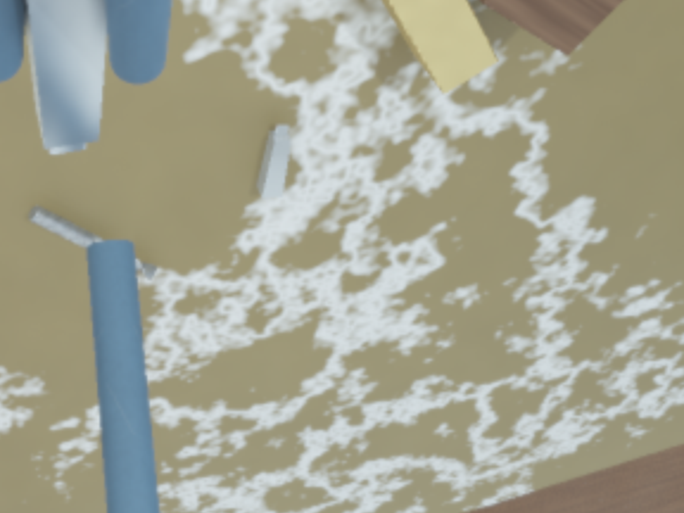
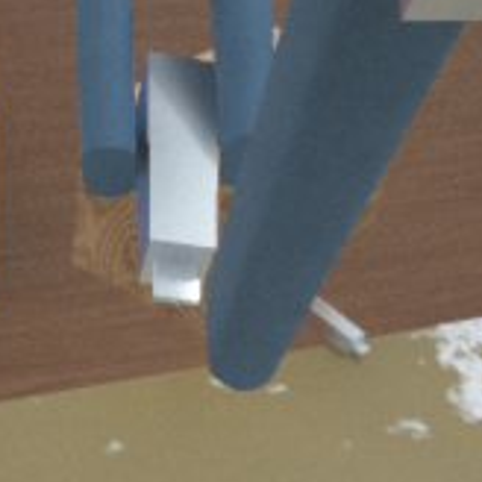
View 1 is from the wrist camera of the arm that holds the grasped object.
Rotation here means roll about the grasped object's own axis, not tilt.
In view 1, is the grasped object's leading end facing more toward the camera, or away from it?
away
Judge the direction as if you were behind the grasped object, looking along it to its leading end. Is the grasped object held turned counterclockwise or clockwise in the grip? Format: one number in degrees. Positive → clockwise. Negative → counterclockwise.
-14
